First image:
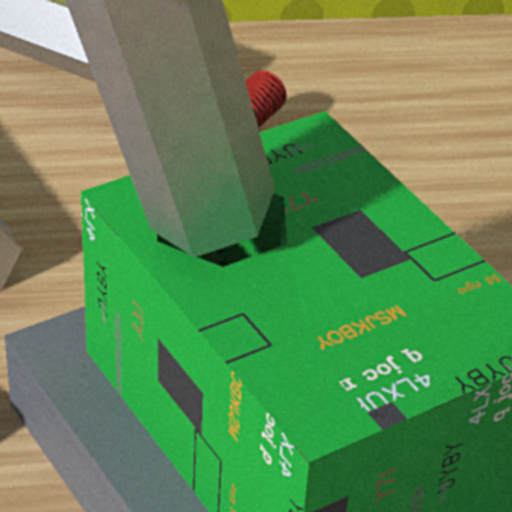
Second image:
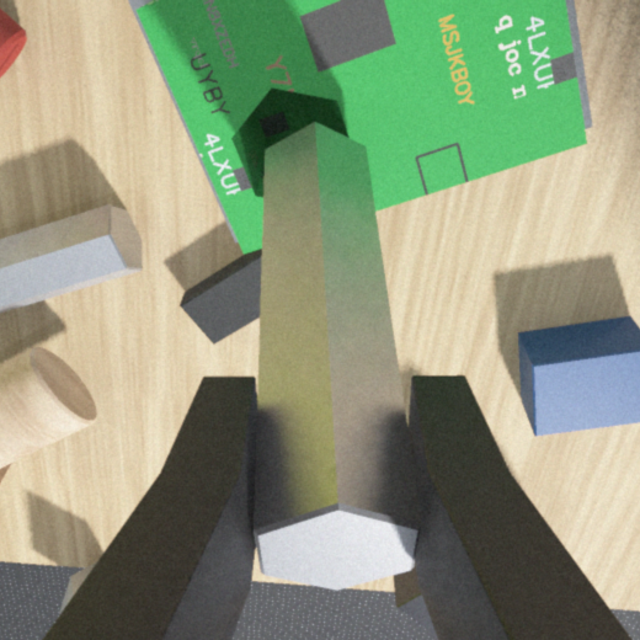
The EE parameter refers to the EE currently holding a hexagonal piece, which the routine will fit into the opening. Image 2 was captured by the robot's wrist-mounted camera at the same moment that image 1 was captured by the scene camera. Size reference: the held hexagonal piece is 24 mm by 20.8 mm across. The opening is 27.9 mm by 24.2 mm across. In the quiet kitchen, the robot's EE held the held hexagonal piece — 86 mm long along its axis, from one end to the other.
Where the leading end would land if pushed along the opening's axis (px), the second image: [316, 162]
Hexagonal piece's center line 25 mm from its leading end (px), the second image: [320, 247]
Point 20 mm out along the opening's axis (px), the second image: [290, 180]

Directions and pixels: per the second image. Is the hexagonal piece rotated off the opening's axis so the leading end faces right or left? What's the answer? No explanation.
Left
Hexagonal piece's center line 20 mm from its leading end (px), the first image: [187, 131]
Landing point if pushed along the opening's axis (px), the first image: [212, 236]

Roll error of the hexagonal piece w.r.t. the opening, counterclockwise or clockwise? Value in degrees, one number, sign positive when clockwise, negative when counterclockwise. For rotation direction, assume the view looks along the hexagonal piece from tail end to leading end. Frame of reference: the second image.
18

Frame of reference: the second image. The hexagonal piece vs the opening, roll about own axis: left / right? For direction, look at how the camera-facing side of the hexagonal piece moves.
Right
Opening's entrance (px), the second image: [294, 150]
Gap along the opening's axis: 6.0 mm

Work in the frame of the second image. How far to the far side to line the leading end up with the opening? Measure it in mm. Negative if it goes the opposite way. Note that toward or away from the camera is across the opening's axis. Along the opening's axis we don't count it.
-2.2
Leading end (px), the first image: [213, 211]

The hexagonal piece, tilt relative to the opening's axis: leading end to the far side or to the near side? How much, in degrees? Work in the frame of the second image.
Near side, 15°
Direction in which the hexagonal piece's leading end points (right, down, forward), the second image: [-0.02, -0.73, 0.68]
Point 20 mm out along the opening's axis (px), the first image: [225, 132]
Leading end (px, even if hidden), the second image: [315, 171]

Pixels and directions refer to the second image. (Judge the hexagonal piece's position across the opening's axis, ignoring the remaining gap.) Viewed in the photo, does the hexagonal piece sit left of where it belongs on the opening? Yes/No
No

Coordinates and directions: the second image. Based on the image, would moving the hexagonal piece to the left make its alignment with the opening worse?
No
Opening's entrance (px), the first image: [221, 218]
